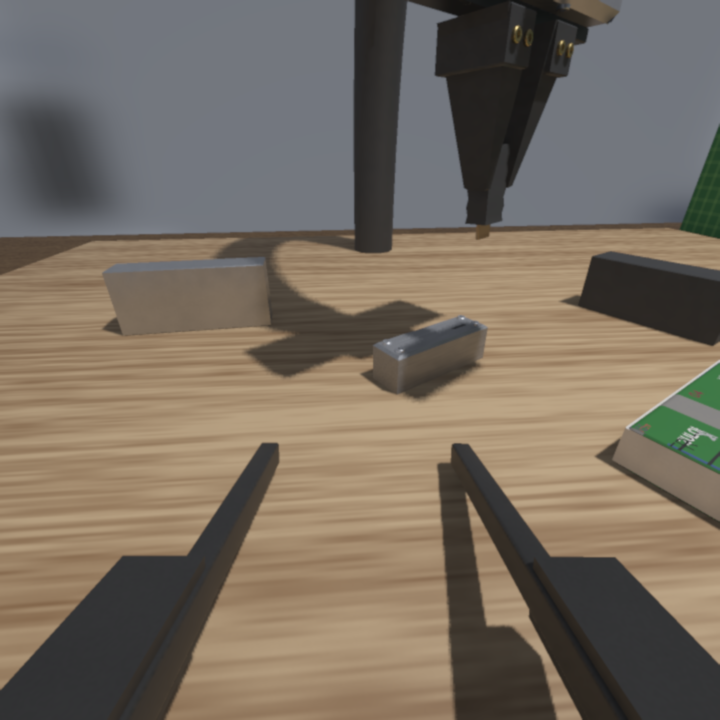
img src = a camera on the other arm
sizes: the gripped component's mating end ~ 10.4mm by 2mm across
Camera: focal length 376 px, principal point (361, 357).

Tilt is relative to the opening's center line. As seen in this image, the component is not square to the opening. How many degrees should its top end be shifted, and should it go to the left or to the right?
2.9 degrees, to the right
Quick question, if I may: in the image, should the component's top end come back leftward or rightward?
It should come back 2.9° rightward.
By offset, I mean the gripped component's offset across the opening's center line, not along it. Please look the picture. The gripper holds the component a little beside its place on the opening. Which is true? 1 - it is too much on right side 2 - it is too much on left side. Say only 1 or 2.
1
